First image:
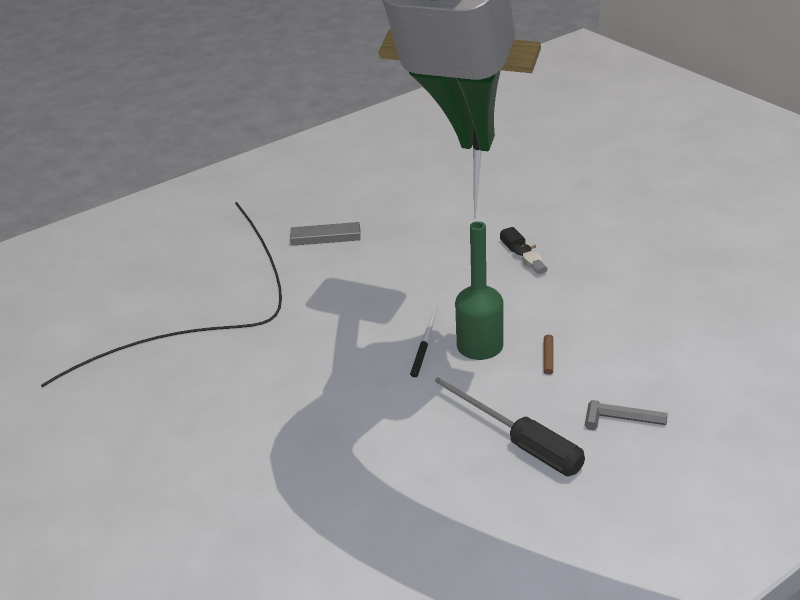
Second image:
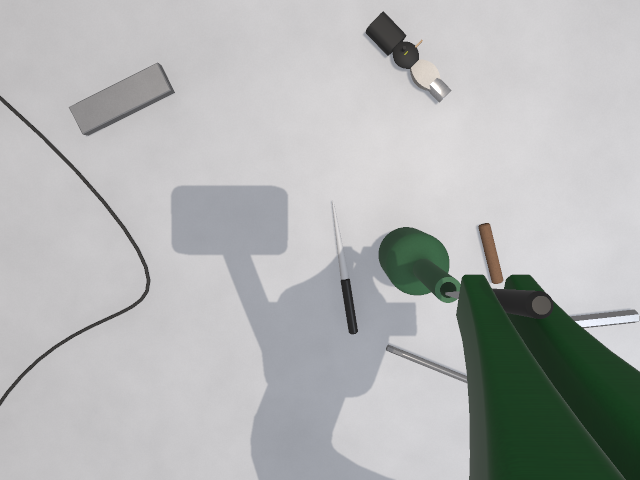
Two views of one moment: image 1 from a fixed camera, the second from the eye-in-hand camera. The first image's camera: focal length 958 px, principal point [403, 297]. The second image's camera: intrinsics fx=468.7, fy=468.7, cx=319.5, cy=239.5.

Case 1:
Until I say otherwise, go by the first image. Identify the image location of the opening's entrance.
[477, 225]
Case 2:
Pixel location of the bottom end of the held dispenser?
[474, 219]
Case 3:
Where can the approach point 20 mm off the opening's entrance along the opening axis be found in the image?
[477, 200]
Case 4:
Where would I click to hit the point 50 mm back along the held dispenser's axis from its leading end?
[477, 148]
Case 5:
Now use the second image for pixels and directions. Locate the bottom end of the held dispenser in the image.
[446, 293]
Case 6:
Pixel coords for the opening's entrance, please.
[448, 289]
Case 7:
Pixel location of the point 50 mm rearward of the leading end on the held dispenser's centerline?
[487, 298]
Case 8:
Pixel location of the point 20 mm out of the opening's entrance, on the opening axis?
[462, 301]
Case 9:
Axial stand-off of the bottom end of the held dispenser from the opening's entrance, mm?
5.1 mm
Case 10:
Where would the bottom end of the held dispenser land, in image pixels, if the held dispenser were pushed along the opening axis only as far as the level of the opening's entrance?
[443, 291]
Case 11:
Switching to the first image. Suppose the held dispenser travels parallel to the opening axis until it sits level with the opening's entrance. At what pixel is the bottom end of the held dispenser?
[474, 225]
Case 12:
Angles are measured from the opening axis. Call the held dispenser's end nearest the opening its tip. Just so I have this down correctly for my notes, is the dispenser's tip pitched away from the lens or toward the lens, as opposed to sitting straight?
Toward
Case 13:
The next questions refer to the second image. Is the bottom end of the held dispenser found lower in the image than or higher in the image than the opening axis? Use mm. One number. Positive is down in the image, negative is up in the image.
0.5
